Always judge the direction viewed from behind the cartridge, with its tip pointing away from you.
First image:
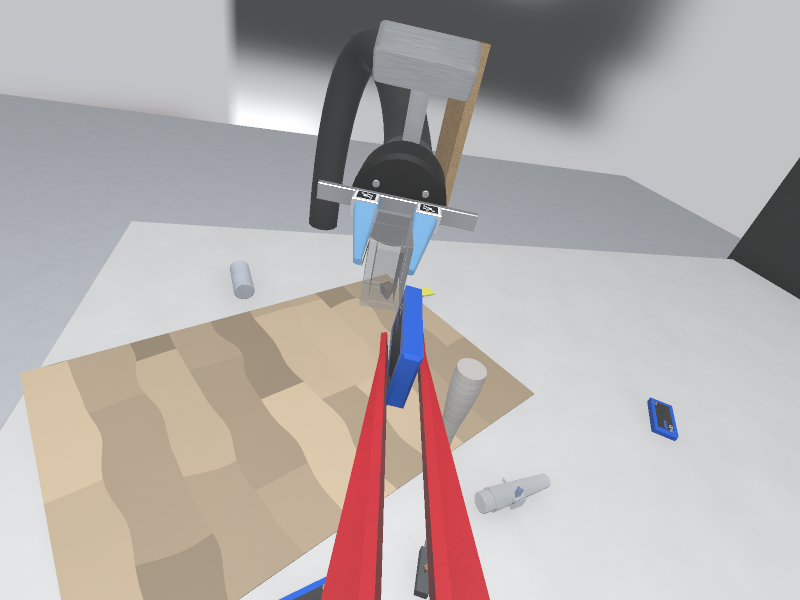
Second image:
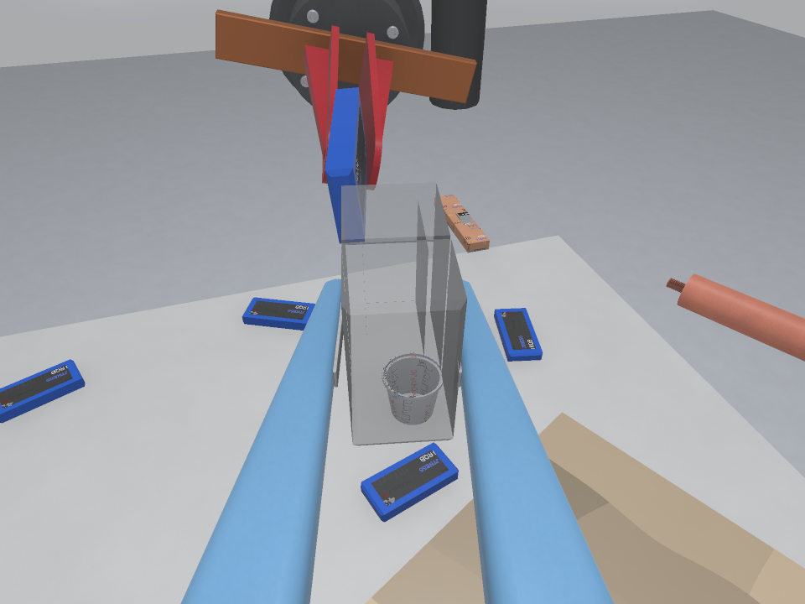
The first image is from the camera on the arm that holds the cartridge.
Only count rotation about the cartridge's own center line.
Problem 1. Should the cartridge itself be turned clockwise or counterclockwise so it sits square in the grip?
Counterclockwise
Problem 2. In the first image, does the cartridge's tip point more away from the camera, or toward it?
Away
